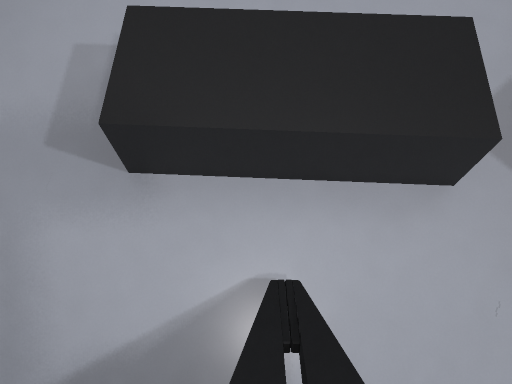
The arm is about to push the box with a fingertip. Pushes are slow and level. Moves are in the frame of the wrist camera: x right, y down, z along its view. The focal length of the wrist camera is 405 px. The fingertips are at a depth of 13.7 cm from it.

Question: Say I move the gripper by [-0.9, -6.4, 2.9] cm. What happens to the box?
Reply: It slides, and turns clockwise by about 20° (seen from above).
